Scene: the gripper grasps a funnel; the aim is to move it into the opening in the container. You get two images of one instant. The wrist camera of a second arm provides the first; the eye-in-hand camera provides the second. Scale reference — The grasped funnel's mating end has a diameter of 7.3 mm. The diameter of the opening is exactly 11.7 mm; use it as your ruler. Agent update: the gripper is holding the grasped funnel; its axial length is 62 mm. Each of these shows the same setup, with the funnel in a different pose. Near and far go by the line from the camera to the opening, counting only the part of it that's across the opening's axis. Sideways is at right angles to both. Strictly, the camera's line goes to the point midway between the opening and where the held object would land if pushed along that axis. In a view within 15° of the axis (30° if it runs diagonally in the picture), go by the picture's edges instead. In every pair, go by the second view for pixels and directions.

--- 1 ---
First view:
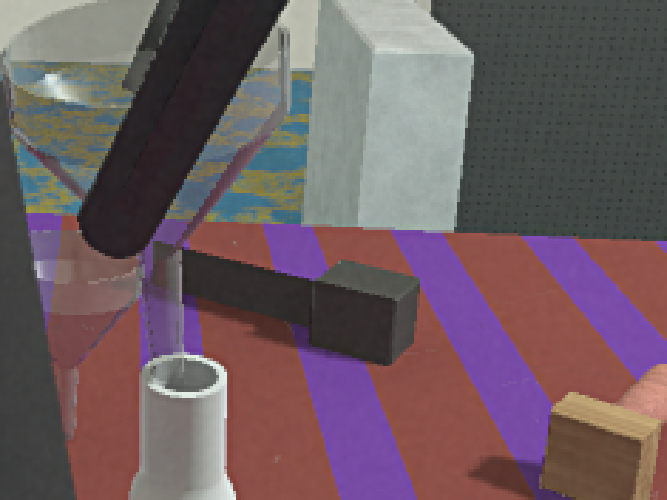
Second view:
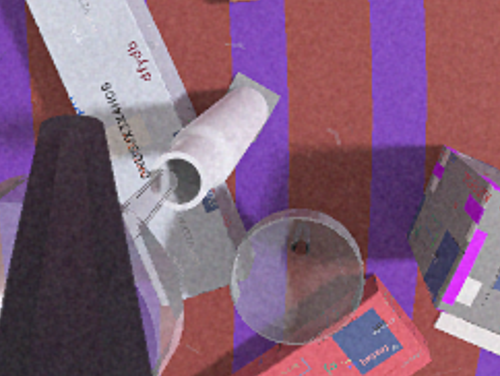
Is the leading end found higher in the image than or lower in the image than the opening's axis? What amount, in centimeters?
0.00 cm

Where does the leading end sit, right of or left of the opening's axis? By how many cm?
0.28 cm left

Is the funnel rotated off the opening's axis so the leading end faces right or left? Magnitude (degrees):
3.8° right
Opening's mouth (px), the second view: (178, 181)
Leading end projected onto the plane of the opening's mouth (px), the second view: (167, 179)
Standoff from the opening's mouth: 0.06 cm

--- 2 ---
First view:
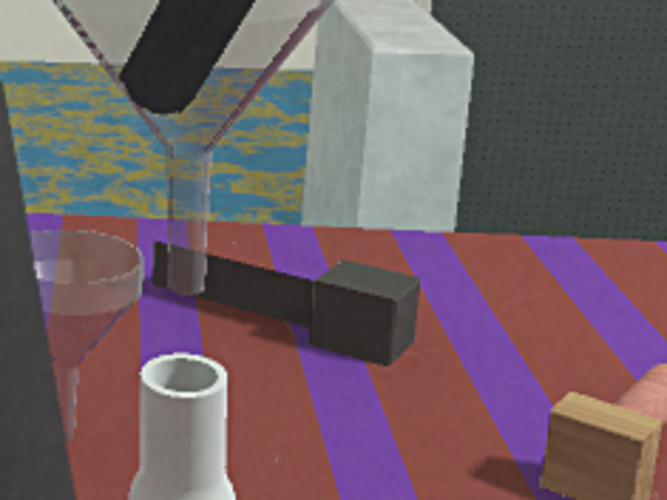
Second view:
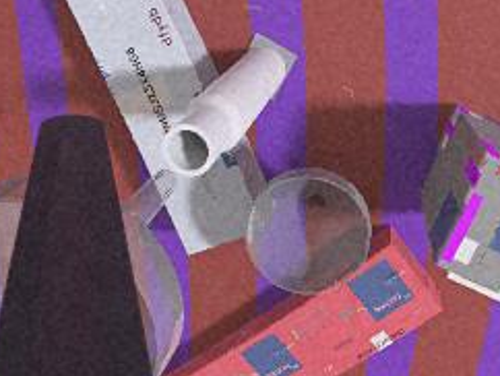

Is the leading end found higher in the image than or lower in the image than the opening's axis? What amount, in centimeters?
0.16 cm lower

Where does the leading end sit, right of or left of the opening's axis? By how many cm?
0.04 cm right

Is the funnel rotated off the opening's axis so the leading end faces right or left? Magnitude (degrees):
0.1° right
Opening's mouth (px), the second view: (187, 150)
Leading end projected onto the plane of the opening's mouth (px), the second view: (188, 156)
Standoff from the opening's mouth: 1.77 cm

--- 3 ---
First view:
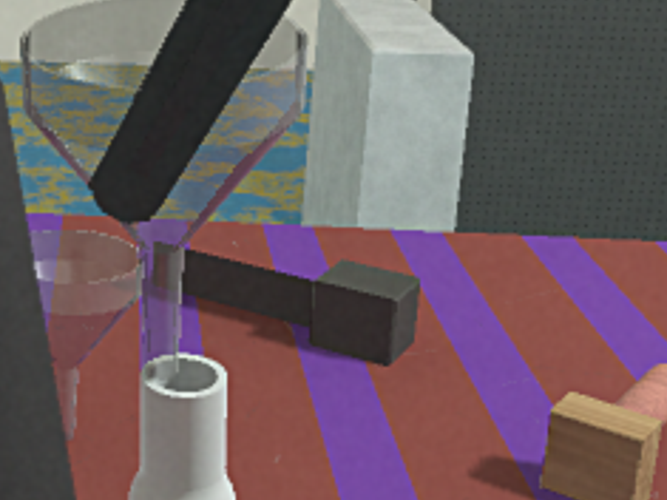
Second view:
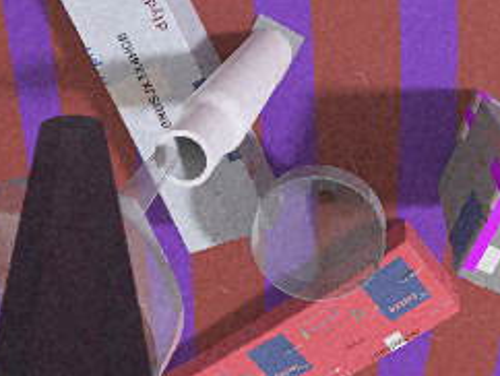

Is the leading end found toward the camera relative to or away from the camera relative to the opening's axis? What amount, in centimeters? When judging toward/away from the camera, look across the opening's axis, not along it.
0.21 cm away

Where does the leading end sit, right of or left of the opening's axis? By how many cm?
0.34 cm left
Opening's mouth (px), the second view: (183, 158)
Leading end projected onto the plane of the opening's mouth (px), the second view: (167, 155)
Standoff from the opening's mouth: 0.03 cm
